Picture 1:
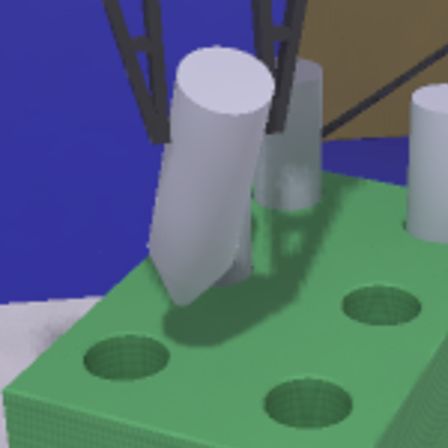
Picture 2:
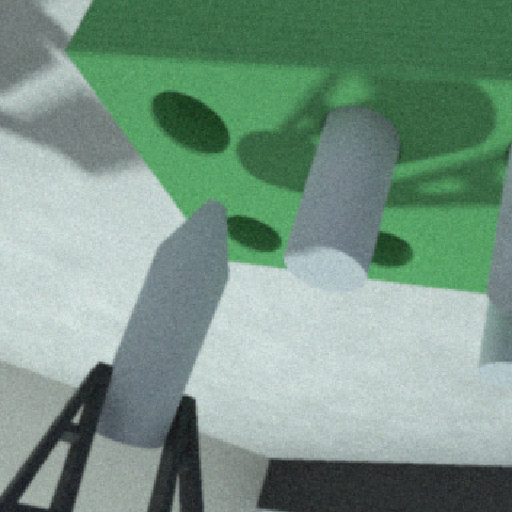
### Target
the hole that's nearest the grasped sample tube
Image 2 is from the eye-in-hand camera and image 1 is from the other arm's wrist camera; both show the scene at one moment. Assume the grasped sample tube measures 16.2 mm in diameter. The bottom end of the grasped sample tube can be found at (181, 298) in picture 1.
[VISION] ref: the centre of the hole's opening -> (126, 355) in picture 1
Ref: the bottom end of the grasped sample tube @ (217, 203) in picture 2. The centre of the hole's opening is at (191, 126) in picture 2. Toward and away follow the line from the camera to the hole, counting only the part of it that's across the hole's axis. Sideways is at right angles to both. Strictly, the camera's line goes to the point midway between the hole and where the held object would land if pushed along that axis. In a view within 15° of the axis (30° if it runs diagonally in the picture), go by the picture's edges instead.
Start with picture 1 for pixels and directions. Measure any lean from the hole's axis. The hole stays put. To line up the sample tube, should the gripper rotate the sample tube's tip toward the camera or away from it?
Rotate the tip 20° toward the camera.
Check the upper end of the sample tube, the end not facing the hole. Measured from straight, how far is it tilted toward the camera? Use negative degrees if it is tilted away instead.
20°
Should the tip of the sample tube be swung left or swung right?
It should be swung right.
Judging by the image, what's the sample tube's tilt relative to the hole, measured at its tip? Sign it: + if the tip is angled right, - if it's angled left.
-8°
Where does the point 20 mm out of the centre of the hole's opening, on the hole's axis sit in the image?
(120, 267)
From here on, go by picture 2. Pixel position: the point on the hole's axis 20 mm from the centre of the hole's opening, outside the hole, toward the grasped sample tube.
(160, 200)
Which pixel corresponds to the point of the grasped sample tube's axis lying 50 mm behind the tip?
(138, 405)
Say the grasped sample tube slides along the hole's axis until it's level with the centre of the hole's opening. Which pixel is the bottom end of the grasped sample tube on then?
(233, 161)
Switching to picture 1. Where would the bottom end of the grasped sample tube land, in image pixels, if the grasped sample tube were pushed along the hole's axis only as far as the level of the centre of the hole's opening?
(184, 350)
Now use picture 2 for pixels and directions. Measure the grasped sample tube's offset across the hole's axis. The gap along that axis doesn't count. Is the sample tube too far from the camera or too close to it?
Too far from the camera, by 3.9 mm.
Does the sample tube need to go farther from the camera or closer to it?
Closer to the camera, by 3.9 mm.
